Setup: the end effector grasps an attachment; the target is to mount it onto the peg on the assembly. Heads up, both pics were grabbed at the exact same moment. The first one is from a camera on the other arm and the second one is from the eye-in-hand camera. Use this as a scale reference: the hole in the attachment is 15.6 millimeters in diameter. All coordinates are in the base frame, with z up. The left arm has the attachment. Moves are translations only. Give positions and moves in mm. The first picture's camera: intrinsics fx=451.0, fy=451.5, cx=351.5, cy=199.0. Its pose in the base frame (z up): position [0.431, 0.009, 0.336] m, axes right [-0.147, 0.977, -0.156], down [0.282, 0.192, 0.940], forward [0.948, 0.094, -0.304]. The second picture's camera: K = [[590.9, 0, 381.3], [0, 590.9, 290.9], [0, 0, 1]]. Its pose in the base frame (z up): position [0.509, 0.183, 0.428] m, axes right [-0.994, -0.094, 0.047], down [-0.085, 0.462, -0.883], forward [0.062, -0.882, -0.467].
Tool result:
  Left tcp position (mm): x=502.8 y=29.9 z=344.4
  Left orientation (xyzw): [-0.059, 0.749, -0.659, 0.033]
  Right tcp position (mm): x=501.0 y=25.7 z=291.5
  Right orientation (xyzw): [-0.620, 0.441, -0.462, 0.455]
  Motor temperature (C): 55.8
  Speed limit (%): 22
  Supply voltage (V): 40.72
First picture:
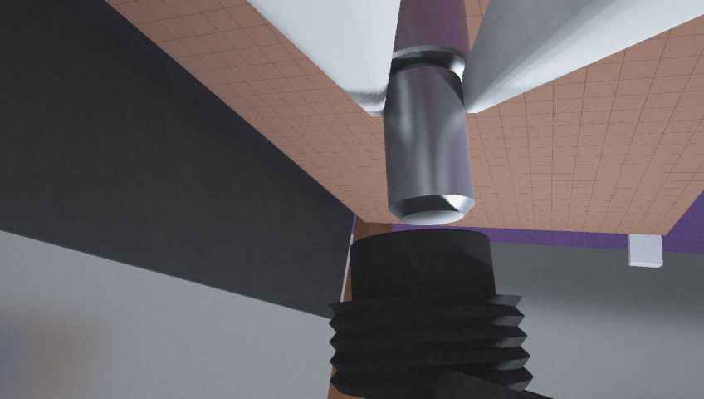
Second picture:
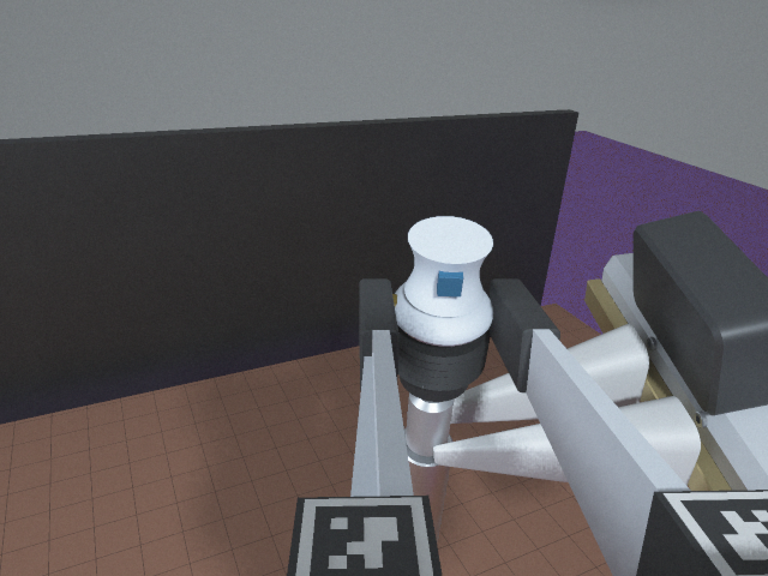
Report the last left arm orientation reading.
[-0.059, 0.749, -0.659, 0.033]
